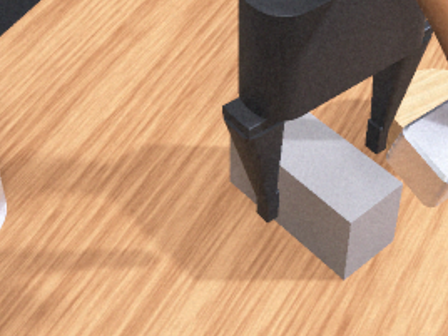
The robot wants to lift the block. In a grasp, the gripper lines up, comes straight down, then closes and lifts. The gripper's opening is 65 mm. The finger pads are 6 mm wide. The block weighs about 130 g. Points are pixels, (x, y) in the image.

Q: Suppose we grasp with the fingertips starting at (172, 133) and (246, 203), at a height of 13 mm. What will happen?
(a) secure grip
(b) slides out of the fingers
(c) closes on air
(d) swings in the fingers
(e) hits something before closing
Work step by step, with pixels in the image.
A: Way in: clear.
Between the pads: nothing. They close 6 mm to the side of it.
Answer: c
